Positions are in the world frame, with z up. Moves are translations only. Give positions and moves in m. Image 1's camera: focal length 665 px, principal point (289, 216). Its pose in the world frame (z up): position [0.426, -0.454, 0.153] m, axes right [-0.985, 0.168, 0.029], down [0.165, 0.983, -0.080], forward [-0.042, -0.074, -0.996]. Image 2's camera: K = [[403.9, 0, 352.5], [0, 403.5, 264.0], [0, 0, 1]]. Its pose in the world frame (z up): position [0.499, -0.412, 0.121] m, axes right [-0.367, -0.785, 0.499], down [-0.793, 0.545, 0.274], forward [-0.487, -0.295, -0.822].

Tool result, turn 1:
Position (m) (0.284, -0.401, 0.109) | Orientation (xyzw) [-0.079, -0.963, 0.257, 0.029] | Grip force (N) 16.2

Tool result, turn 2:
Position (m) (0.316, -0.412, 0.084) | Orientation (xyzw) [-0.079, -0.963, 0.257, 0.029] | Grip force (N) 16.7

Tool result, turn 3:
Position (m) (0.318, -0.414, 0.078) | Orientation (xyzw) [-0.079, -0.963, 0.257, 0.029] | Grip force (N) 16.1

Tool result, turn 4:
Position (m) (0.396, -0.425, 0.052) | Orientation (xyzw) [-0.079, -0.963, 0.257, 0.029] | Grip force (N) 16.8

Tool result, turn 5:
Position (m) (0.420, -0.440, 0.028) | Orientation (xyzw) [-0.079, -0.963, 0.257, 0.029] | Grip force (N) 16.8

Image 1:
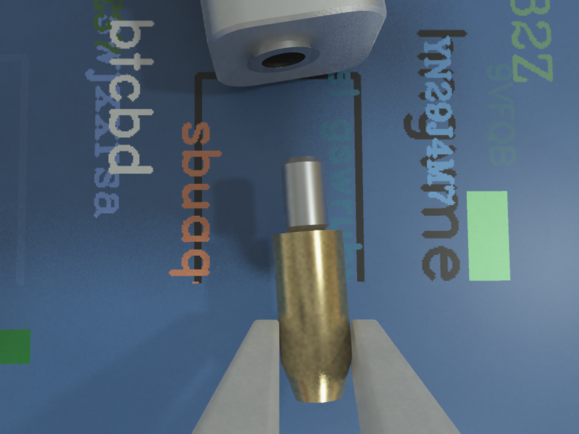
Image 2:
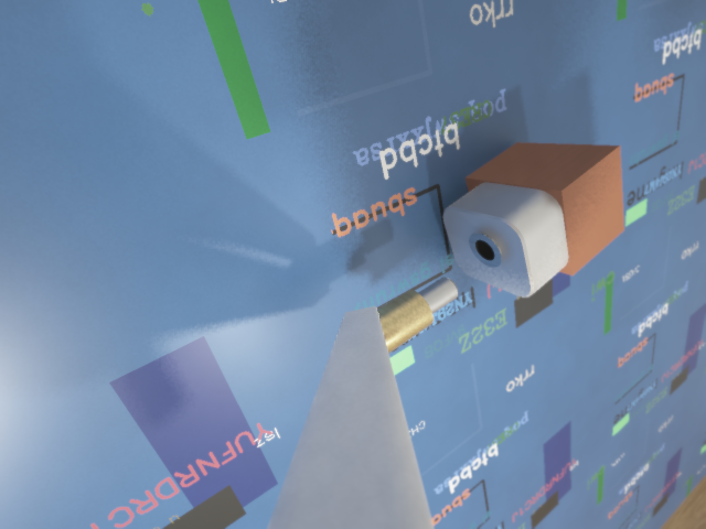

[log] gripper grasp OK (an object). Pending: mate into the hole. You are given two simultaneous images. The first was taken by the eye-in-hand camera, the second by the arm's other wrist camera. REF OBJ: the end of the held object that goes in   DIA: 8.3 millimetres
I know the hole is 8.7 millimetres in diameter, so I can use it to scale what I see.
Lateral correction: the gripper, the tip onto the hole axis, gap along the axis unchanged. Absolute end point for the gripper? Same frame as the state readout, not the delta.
(0.420, -0.440, 0.024)
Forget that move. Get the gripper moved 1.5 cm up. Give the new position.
(0.420, -0.440, 0.043)
